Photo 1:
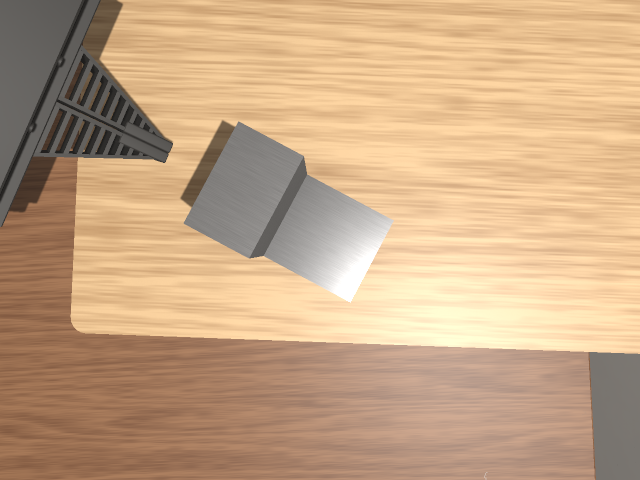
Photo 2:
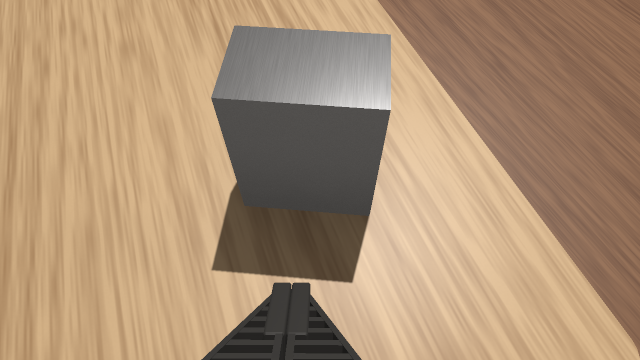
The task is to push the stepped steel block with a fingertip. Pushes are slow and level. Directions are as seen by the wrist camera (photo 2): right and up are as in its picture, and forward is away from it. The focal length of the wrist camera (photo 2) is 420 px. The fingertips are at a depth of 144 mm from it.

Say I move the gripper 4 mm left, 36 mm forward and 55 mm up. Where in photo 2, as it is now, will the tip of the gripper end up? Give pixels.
(288, 153)

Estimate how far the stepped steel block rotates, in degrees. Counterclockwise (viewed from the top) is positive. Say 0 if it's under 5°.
-6

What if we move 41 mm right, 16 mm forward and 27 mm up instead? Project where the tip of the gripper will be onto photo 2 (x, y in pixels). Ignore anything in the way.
(403, 224)

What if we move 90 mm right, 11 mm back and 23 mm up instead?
(576, 248)
